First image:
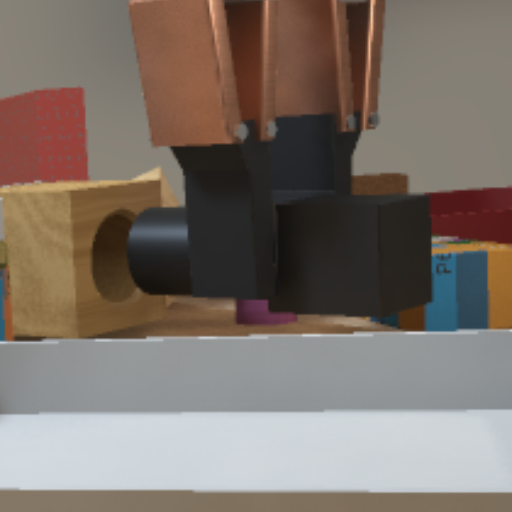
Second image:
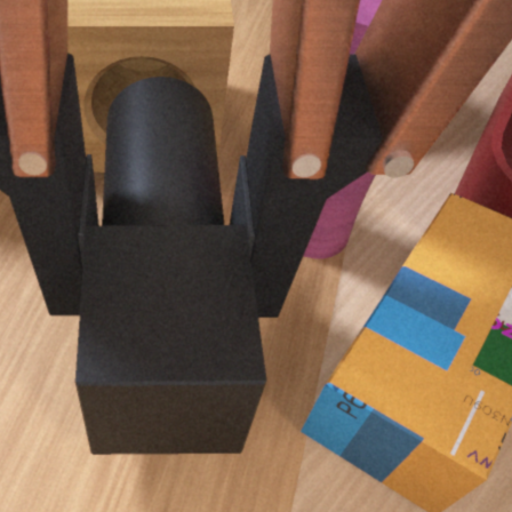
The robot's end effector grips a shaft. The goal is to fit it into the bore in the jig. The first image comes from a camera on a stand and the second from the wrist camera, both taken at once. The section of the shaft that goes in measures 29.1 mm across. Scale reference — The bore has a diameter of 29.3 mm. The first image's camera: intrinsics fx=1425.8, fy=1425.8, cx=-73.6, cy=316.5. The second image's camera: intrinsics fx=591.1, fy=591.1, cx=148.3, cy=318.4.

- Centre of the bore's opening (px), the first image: (122, 259)
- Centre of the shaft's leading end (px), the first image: (153, 250)
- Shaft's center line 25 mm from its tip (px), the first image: (218, 251)
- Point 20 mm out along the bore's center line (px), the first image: (172, 260)
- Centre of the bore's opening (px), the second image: (142, 110)
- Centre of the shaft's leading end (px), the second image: (159, 124)
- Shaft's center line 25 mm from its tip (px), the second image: (161, 188)
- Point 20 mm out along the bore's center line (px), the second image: (141, 157)
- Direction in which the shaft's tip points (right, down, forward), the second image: [-0.01, -0.83, 0.56]
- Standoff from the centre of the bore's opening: 9.2 mm
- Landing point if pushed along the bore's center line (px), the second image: (159, 103)
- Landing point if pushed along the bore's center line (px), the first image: (131, 250)

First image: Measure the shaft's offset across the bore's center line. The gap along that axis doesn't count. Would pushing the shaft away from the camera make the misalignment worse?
Yes

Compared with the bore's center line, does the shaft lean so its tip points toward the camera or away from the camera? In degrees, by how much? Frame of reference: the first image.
1° toward

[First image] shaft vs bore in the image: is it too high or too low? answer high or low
high

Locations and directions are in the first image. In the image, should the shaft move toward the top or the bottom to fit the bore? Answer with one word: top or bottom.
bottom
